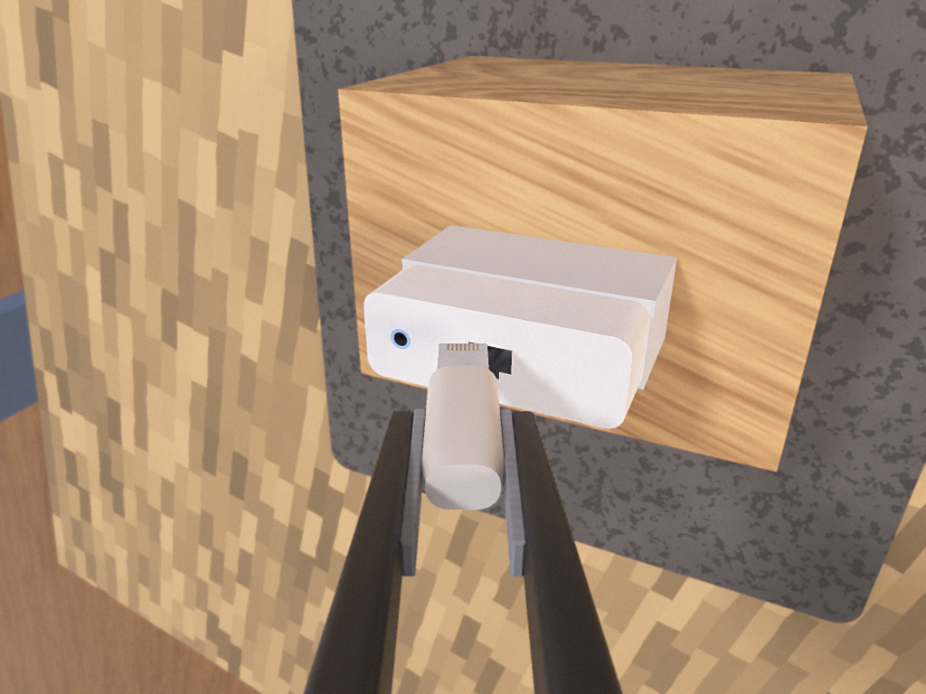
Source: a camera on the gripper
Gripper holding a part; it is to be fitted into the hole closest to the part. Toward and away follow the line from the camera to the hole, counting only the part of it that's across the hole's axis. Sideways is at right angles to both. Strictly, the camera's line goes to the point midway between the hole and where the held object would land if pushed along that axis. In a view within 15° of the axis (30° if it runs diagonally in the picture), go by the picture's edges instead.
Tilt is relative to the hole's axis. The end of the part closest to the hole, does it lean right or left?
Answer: It leans left.
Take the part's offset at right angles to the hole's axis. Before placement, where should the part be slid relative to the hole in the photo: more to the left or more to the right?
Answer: It should be slid more to the right.
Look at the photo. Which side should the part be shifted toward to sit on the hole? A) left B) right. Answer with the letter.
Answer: B
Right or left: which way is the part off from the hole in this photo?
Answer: It's off to the left.
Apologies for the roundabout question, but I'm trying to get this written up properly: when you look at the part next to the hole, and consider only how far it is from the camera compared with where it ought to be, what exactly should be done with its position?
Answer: Move it farther from the camera
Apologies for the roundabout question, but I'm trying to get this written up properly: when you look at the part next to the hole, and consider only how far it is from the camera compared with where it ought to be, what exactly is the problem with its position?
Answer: It's too close to the camera
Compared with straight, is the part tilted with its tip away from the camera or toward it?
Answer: It's tilted with its tip away from the camera.
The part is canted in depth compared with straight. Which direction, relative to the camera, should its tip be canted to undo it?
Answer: Toward the camera
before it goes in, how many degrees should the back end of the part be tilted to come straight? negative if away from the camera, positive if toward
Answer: -15°
